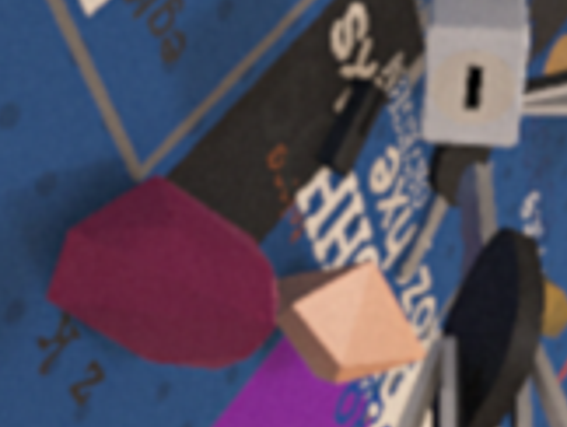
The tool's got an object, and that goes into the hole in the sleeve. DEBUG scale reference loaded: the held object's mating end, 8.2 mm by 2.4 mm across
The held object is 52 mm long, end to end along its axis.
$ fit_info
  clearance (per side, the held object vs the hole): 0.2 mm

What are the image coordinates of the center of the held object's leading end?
x=471, y=175

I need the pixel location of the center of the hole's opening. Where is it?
x=473, y=88

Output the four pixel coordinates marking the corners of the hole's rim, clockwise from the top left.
x=467, y=64, x=484, y=65, x=479, y=110, x=463, y=109

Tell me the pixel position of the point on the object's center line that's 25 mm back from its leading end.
x=479, y=275

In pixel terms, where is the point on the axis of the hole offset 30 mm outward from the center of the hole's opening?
x=474, y=184

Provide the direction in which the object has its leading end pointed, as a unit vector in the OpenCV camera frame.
[-0.06, -0.55, 0.83]

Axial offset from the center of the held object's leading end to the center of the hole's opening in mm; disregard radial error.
20.3 mm

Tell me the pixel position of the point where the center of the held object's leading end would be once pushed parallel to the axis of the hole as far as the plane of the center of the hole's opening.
x=471, y=111

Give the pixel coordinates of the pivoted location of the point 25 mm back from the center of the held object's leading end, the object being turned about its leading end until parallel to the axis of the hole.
x=471, y=271

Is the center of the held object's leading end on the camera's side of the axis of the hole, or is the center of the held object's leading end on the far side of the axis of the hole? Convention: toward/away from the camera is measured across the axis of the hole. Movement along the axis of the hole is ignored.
Far side

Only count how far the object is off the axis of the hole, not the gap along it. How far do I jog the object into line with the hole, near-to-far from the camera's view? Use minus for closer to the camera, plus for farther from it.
-4.4 mm

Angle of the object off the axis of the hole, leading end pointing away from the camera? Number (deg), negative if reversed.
-1.8

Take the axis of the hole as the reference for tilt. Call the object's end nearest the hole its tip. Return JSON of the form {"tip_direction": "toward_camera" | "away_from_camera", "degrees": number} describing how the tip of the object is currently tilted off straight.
{"tip_direction": "toward_camera", "degrees": 1.8}

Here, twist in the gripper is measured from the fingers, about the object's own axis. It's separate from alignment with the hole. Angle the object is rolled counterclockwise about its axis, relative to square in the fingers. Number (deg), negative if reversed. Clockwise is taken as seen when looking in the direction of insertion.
-25.1

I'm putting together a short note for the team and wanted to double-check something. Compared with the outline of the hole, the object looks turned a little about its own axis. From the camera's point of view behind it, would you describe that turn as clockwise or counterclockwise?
Clockwise

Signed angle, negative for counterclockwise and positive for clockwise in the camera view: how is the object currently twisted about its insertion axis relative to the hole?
19.5°

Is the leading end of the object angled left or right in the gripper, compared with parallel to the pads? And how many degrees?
2.5° left

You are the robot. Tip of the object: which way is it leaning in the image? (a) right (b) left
b

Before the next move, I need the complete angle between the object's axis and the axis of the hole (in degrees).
3.0
